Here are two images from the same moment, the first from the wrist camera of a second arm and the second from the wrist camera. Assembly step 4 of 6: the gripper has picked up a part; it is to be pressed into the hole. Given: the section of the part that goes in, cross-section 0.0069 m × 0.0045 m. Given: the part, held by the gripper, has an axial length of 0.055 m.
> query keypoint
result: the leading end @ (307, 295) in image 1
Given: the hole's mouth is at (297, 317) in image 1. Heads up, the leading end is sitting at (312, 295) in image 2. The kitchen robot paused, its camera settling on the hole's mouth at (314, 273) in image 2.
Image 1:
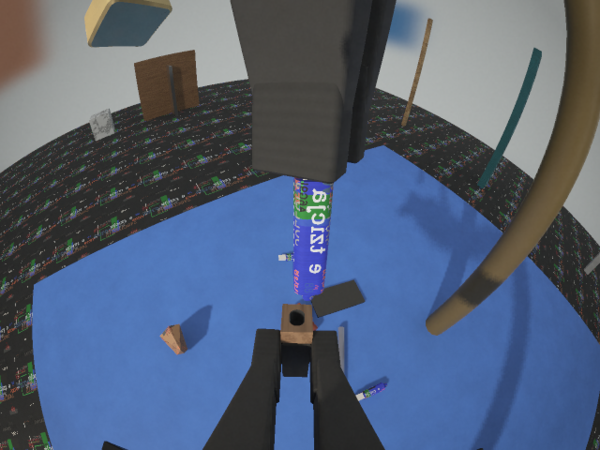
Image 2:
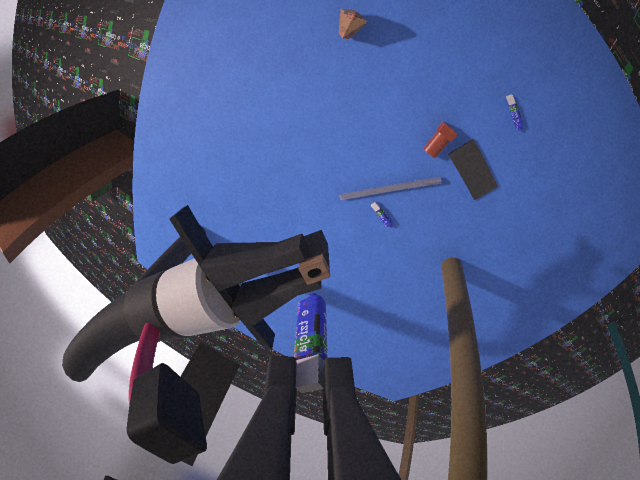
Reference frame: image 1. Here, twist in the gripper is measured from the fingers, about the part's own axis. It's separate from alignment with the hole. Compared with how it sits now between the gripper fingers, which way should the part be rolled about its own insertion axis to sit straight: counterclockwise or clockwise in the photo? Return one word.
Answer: clockwise

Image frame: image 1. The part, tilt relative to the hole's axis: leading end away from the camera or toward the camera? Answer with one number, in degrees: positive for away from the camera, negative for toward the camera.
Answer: 0

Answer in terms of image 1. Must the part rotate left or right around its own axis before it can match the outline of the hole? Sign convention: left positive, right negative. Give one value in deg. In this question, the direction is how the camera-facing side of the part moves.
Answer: 3

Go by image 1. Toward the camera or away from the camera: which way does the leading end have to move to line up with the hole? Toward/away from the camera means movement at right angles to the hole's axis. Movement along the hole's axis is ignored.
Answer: Away

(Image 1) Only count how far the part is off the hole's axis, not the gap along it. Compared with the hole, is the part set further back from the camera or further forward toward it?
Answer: Further forward

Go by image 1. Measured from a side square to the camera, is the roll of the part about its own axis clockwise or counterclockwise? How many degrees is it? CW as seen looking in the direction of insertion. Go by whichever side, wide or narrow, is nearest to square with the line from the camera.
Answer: Counterclockwise, 7°
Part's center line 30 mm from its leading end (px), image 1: (311, 216)
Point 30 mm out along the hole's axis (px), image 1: (299, 255)
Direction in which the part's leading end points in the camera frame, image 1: [-0.02, 0.88, 0.47]
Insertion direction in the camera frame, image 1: [-0.03, 0.88, 0.47]
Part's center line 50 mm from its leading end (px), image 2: (309, 377)
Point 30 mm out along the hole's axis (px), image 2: (314, 310)
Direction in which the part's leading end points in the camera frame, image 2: [0.00, -0.46, 0.89]
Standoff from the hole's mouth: 1.50 cm
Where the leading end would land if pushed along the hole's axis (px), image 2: (312, 278)
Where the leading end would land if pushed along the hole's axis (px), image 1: (305, 322)

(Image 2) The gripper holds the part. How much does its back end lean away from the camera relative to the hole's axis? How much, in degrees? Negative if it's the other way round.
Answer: -1
